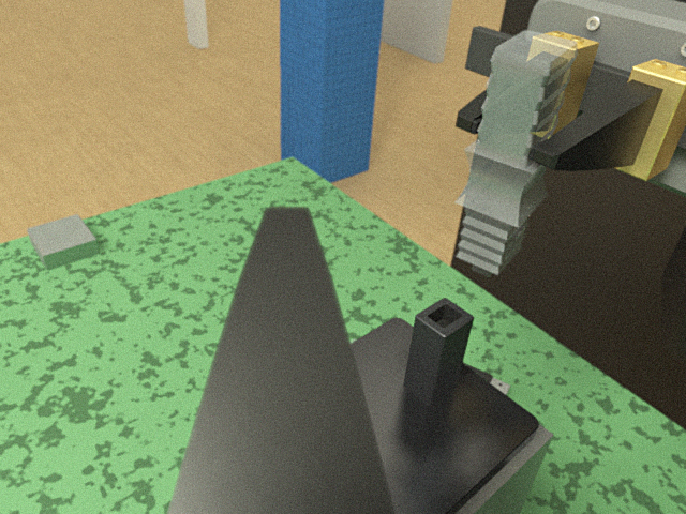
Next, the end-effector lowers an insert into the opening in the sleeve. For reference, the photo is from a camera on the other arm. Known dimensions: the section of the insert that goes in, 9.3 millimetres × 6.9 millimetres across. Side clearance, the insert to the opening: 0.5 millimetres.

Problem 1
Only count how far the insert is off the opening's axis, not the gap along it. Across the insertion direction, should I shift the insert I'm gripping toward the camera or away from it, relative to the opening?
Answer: I should shift it toward the camera.

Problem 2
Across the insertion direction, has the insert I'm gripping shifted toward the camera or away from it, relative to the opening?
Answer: It has shifted away from the camera.

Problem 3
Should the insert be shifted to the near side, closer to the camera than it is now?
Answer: Yes

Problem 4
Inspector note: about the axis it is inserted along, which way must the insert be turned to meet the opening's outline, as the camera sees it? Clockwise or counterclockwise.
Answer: clockwise

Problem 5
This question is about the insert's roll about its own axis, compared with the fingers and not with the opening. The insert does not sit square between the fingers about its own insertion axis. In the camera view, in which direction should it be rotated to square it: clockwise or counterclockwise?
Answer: Clockwise

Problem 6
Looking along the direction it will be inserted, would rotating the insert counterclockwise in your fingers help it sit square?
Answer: No

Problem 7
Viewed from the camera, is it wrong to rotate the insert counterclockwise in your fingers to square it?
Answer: Yes

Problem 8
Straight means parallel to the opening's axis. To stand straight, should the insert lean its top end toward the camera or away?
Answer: away

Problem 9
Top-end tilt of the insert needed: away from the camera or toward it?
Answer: The top end needs tilting 2° away from the camera.

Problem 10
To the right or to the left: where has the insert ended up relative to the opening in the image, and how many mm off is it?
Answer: To the right, 9.7 mm

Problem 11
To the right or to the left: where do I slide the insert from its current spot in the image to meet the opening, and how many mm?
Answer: To the left, 9.7 mm

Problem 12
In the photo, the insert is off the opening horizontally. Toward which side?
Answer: The right side
